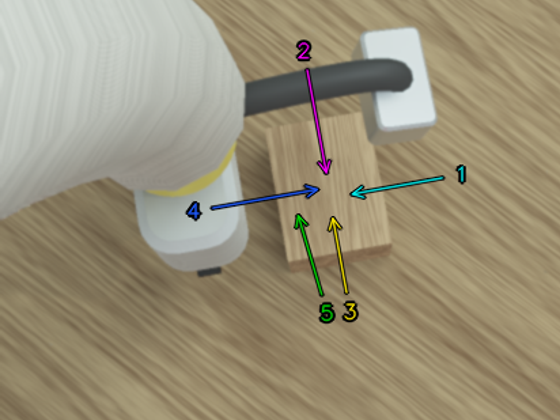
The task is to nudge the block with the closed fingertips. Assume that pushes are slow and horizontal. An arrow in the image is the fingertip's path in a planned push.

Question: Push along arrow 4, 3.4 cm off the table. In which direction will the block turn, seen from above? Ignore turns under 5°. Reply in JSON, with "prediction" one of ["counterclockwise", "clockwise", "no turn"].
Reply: {"prediction": "no turn"}

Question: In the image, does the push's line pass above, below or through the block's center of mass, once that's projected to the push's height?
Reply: Through it

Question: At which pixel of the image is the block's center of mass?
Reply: (328, 193)

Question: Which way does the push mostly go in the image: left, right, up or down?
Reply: right

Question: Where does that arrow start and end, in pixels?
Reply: From (212, 208) to (317, 189)
